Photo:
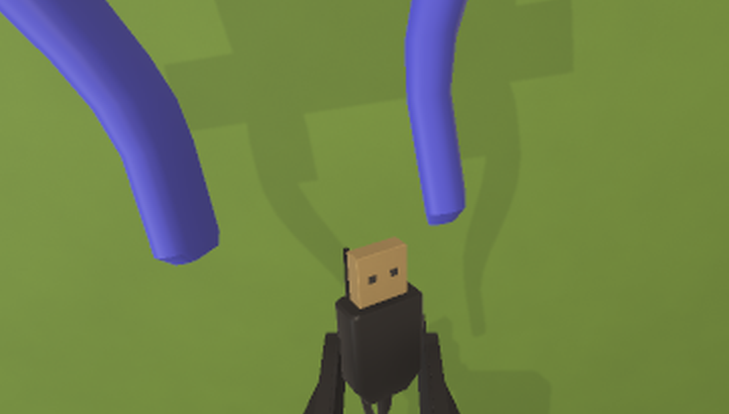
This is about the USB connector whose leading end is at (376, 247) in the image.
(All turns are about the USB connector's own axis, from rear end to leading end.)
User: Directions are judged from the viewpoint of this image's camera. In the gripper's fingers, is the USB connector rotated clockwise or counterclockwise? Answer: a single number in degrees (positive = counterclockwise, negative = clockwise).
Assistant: 31
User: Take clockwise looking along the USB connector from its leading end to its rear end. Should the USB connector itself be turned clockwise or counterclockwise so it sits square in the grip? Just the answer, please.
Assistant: clockwise
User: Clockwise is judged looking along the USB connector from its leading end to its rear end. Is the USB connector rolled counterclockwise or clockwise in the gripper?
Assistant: counterclockwise
